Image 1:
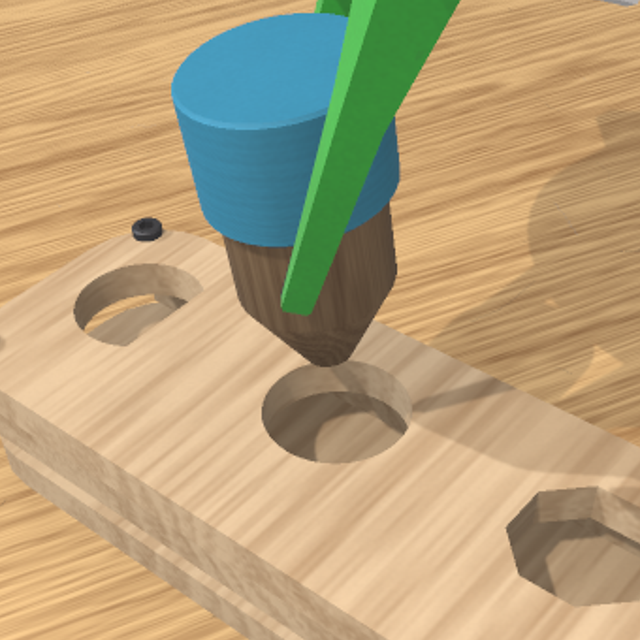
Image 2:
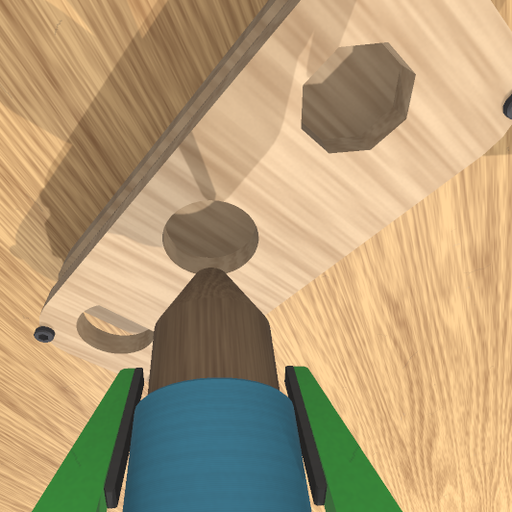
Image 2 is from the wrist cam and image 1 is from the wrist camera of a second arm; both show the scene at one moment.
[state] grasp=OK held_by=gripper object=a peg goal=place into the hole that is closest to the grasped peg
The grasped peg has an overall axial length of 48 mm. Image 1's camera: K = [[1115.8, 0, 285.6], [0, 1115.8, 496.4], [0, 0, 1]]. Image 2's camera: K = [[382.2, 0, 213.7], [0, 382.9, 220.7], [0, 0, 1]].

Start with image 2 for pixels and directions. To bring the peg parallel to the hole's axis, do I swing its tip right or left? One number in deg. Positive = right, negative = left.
+1

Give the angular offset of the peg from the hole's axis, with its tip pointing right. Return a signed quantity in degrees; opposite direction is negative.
-1

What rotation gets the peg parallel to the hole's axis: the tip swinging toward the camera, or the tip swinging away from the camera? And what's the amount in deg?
Away, 7°

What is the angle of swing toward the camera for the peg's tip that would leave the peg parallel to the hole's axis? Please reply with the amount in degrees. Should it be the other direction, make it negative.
-7

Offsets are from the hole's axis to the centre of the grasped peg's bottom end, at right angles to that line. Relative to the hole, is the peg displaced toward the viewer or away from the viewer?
Away from the viewer

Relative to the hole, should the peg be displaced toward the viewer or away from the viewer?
Toward the viewer
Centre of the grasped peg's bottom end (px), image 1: (329, 350)
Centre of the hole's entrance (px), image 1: (336, 409)
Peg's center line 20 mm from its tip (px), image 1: (310, 247)
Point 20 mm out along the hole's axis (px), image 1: (334, 314)
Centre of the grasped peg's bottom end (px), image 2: (210, 278)
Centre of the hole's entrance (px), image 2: (210, 240)
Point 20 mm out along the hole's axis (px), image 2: (210, 298)
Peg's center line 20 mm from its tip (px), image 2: (212, 358)
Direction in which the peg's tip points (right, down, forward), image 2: [-0.03, -0.68, 0.73]
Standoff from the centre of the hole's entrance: 12.9 mm
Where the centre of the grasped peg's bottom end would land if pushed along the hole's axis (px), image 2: (210, 243)
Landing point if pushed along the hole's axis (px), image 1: (331, 409)

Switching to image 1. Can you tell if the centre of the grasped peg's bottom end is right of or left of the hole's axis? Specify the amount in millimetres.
Left, 0.9 mm

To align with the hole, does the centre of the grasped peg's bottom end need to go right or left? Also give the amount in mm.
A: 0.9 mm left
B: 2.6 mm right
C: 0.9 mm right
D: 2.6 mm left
C
